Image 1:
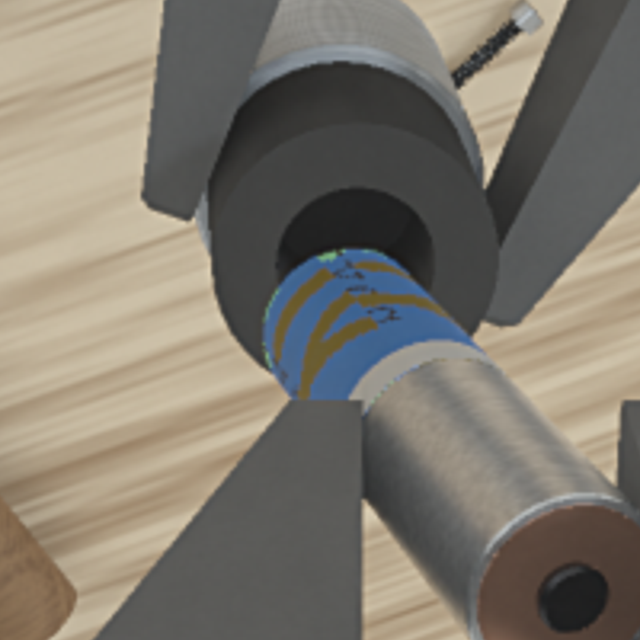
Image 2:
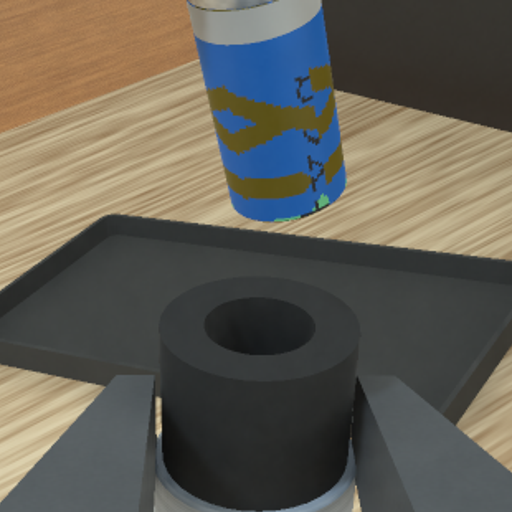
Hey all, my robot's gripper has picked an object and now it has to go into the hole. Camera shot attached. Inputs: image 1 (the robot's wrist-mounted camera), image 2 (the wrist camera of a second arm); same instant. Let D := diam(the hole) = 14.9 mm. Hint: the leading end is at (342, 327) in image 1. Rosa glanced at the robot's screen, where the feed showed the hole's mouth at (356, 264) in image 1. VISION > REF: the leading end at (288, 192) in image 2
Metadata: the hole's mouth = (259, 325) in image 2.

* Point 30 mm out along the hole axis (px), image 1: (384, 392)
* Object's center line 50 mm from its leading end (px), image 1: (568, 593)
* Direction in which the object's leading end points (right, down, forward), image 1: [-0.33, -0.46, 0.83]
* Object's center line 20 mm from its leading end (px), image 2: (259, 31)
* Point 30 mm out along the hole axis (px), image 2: (268, 101)
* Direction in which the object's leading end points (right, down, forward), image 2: [0.20, 0.70, 0.69]
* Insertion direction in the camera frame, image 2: [-0.02, 0.77, 0.63]
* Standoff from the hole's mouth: 19 mm
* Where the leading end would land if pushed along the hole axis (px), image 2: (281, 326)
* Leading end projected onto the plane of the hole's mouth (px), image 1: (327, 251)

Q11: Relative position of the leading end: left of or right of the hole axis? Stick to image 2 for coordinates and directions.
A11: Right

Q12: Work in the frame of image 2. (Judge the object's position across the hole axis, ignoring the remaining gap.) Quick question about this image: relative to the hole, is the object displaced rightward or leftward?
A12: It's displaced rightward.

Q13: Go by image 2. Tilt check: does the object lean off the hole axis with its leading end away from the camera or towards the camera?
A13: Away

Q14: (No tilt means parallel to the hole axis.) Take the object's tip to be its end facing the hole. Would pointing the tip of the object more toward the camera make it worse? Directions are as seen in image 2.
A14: No

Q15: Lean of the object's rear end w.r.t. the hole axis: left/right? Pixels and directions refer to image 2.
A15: Left

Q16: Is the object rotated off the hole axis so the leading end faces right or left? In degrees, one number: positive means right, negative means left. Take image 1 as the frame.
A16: -13
